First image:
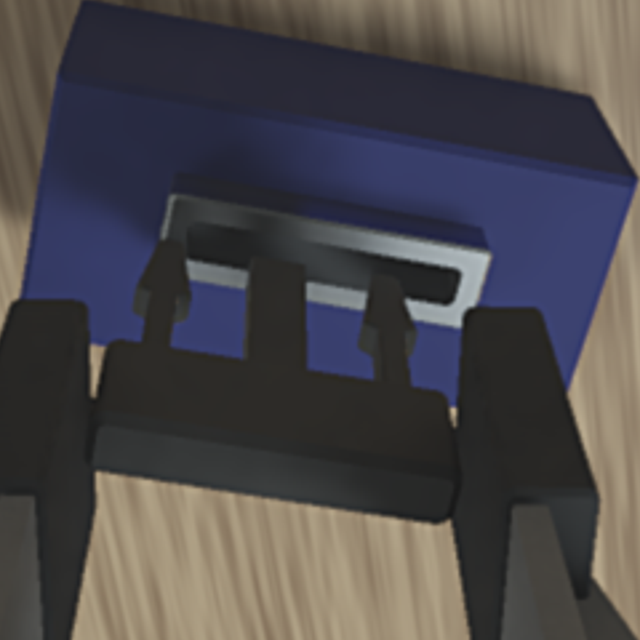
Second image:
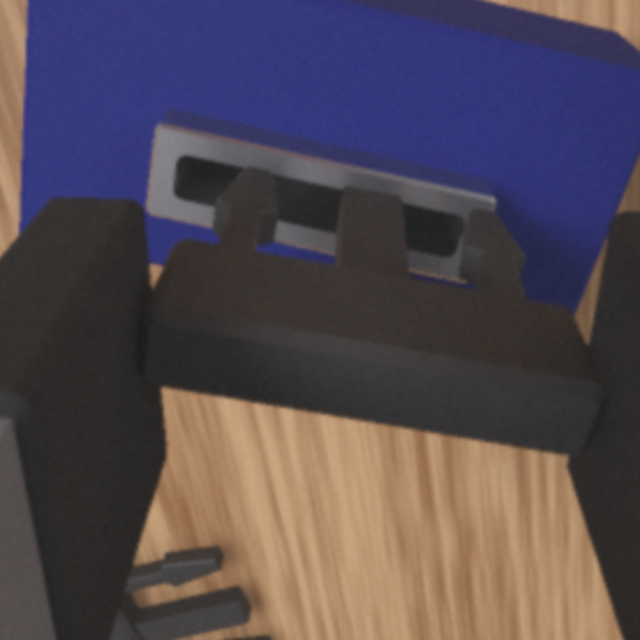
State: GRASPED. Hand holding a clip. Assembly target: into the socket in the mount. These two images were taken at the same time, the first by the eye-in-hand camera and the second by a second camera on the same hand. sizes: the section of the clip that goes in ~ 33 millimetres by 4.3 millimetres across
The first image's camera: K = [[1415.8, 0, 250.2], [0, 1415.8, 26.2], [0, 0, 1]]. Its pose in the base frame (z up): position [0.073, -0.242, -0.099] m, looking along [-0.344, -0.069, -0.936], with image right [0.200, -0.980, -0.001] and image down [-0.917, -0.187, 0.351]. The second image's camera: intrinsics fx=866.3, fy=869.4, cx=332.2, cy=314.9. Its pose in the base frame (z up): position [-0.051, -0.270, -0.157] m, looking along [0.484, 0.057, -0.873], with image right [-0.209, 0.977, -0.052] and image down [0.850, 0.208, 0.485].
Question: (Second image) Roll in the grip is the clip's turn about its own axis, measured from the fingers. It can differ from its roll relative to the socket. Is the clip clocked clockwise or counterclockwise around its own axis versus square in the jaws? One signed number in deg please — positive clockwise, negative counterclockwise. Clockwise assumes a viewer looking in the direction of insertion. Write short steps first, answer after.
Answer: Across its leading end, its midline runs from [241, 183] to [493, 229]
Square in the fingers, that would run from [240, 203] to [497, 209]
So it's rolled about 10° clockwise
=> 10
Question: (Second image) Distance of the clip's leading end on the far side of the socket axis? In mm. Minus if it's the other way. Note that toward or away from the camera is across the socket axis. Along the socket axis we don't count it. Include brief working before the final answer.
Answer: The second image: leading end at [368, 206], socket at [318, 207]
The first image: leading end at [275, 273], socket at [323, 264]
Let g be the gap along the axis, d the offset away from the second image's camera, and s the offset to the right in the second image
s ≈ 5.8 mm
In the second image it looks -1.1 mm out along the axis: 0.38 g + 0.92 d - 0.07 s = -1.1
In the first image it looks 0.6 mm out along the axis: 0.5 g - 0.85 d - 0.16 s = 0.6
Solving: g = 1.0 mm, d = -1.2 mm
=> -1.2
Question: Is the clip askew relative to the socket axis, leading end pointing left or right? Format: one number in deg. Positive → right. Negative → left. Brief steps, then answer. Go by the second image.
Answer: Leading end at [368, 206]
30 mm back along its center line: [371, 338]
If it were straight, that would be at [363, 338]
The difference has a component of 7.5 px right
At about 11.72 px/mm, that's 7.5 / 11.72 = 0.6 mm
Its tail end leans asin(0.6 / 30) = 1° that way, so its leading end points left
=> -1
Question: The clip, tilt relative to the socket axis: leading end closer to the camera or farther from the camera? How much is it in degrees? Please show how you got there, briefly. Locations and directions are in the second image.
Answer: Leading end at [368, 206]
30 mm back along its center line: [371, 338]
If it were straight, that would be at [363, 338]
The difference has a component of 1.2 px closer to the camera
At about 10.14 px/mm, that's 1.2 / 10.14 = 0.1 mm
Its tail end leans asin(0.1 / 30) = 0° that way
=> 0°
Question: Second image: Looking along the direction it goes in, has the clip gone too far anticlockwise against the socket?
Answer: Yes
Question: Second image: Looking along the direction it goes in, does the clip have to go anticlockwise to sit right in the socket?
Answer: No
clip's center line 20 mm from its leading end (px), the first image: [274, 367]
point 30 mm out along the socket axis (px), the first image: [337, 412]
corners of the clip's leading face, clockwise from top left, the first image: [158, 237], [398, 277], [391, 307], [152, 268]
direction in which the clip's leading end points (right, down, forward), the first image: [0.02, -0.35, 0.94]
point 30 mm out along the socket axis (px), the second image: [296, 337]
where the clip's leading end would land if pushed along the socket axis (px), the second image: [369, 203]
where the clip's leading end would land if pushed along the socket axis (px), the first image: [275, 269]
